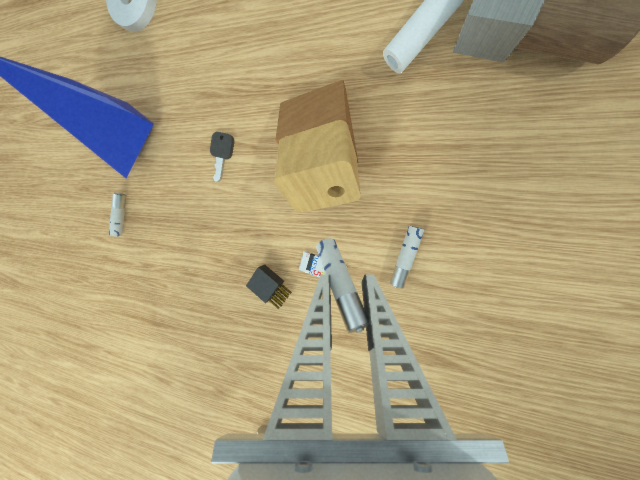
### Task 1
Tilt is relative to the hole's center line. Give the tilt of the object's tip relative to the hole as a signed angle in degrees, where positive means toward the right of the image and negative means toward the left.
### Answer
-18°
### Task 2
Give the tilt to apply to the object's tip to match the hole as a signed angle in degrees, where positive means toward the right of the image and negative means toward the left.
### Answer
+18°
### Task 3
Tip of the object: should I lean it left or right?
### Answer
Right.
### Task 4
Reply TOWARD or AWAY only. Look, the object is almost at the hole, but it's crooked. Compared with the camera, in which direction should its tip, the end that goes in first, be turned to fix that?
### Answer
TOWARD
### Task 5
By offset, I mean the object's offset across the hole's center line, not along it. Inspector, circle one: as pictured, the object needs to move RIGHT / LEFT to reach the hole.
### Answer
Right
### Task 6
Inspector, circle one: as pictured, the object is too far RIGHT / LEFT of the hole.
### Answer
Left
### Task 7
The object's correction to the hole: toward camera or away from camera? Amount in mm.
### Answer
Away from camera, 9.8 mm.
